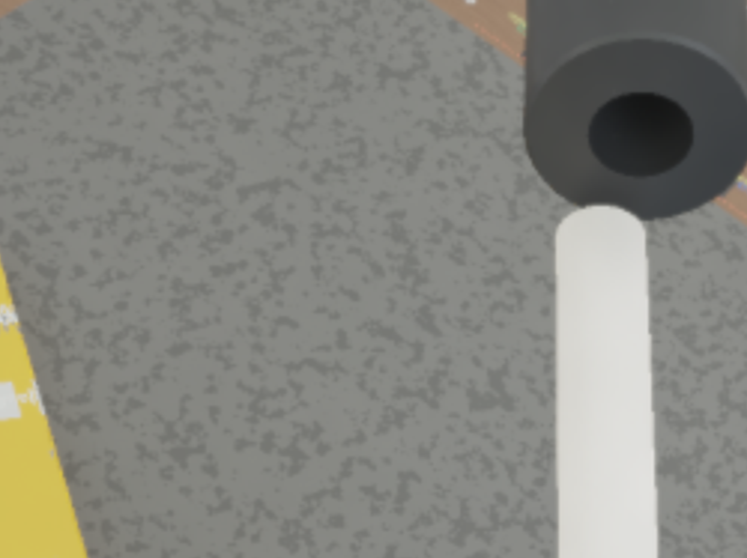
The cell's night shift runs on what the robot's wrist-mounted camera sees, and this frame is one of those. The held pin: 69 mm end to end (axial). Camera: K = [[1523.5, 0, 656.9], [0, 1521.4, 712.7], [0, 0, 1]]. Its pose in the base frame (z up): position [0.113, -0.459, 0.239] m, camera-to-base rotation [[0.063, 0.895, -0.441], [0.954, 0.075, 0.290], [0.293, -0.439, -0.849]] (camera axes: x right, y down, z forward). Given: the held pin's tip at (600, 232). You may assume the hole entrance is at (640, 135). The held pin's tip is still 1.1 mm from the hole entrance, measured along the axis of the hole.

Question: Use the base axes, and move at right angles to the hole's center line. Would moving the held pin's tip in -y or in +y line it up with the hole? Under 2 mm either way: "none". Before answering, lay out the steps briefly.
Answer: Move right ≈ 3.6 mm, along [0.04, 0.96, 0.29]
Move away from the camera ≈ -9.7 mm, along [0.03, 0.29, -0.96]
y: 3.6 × 0.96 + -9.7 × 0.29 = 0.6 mm
So: none
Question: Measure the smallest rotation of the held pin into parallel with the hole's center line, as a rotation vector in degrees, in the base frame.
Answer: [0, -3, -1]
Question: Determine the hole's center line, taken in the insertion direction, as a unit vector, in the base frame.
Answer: [-1.00, 0.04, -0.02]
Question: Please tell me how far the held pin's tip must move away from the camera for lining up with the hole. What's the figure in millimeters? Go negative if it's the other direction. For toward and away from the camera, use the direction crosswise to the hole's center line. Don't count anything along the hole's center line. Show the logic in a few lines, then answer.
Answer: Leading end at (600, 232), hole at (640, 135)
Gap along the axis ≈ 1.1 mm
Pushed straight in, it lands at (600, 223)
Its miss has a component of 87.1 px away from the camera
Scale that way ≈ 8.98 px/mm
Offset = 87.1 / 8.98 = 9.7 mm
So: -9.7
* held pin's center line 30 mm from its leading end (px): (607, 519)
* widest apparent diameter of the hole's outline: 106 px
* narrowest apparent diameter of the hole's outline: 84 px
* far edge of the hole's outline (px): (641, 177)
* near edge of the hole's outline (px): (640, 91)
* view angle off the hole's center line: 41°
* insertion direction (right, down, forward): [-0.03, -0.88, 0.47]
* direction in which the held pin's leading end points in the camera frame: [-0.03, -0.91, 0.42]
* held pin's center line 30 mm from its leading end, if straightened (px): (603, 508)
